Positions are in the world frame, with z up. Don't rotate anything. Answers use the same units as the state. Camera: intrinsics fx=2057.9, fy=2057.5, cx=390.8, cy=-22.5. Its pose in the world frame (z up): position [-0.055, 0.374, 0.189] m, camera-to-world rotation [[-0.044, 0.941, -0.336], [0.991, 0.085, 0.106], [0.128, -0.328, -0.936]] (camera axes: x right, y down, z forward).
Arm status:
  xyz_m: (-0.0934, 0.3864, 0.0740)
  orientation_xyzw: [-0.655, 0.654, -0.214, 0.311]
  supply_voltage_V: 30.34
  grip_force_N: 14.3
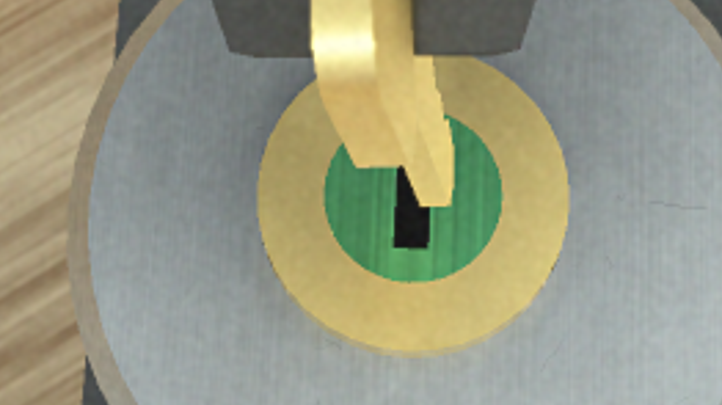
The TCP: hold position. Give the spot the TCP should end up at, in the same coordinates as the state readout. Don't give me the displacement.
(-0.0934, 0.3864, 0.0740)
